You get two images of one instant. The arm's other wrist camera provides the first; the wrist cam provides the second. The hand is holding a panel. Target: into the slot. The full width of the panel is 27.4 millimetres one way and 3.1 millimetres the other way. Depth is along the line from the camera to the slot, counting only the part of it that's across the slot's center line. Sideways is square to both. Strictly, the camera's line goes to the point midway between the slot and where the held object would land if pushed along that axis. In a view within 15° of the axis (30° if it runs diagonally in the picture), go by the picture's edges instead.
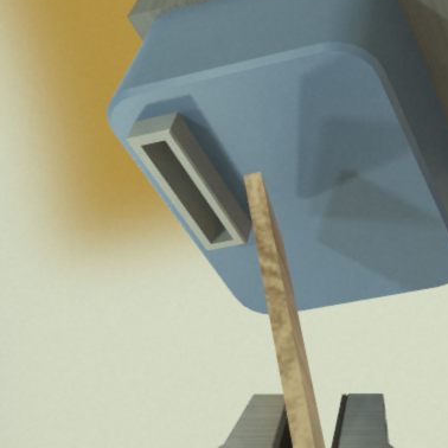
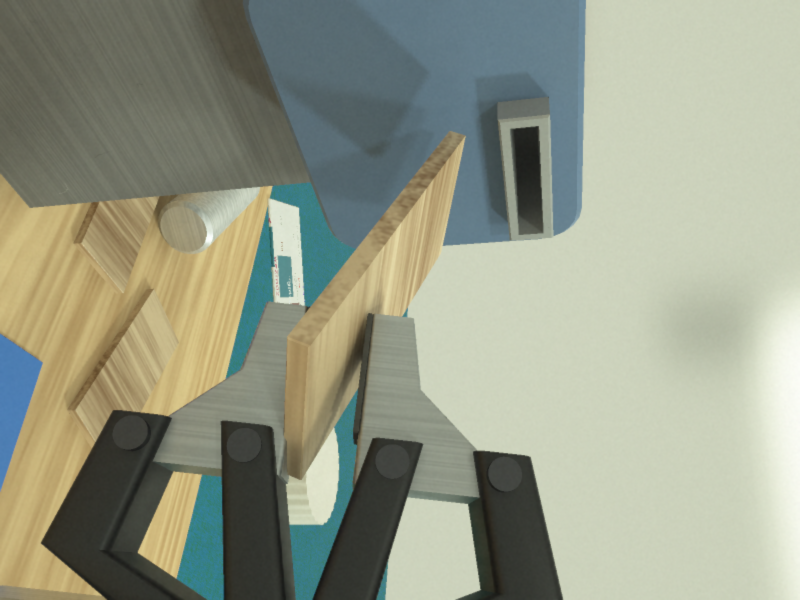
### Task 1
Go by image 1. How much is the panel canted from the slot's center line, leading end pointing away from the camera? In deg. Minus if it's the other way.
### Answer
-5

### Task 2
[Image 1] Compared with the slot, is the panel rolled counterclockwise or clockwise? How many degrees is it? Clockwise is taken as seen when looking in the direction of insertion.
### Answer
clockwise, 15°

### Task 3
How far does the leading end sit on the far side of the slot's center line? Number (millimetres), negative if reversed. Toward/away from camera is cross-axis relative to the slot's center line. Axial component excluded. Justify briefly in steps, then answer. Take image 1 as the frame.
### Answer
Image 1: leading end at (264, 210), slot at (189, 195)
Image 2: leading end at (445, 195), slot at (528, 185)
Let g be the gap along the axis, d the offset away from image 1's camera, and s the offset to the right in image 1
s ≈ 15.0 mm
In image 1 it looks -1.6 mm out along the axis: 0.75 g + 0.66 d - 0.04 s = -1.6
In image 2 it looks 0.7 mm out along the axis: 0.7 g - 0.56 d - 0.44 s = 0.7
Solving: g = 4.8 mm, d = -7.0 mm
Final answer: -7.0

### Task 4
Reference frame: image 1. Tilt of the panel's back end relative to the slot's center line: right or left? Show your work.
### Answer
Leading end at (264, 210)
30 mm back along its center line: (291, 350)
If it were straight, that would be at (228, 338)
The difference has a component of 65.9 px right
At about 5.79 px/mm, that's 65.9 / 5.79 = 11.4 mm
Its back end leans asin(11.4 / 30) = 22° that way, so its leading end points left
Final answer: right

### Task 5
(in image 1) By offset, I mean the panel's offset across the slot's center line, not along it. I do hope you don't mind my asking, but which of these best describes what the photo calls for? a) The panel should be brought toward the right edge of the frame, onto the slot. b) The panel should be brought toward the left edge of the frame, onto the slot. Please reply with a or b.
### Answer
b

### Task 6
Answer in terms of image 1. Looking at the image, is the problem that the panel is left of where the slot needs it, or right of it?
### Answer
It's right of it.

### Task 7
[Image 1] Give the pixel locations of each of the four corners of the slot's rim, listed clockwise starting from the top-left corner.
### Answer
(140, 145), (165, 140), (233, 239), (211, 244)

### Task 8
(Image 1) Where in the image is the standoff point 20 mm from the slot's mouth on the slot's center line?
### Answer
(159, 272)

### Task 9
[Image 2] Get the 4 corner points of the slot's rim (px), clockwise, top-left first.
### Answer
(509, 128), (539, 125), (543, 233), (518, 235)

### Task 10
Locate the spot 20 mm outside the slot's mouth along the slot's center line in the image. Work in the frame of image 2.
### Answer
(531, 261)

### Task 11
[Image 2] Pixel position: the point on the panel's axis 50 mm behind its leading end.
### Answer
(337, 352)

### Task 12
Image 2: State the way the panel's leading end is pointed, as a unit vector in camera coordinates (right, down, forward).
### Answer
[0.36, -0.57, 0.74]

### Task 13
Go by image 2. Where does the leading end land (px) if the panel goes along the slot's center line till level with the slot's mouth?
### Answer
(446, 178)

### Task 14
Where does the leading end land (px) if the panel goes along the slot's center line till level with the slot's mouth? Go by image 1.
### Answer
(269, 193)
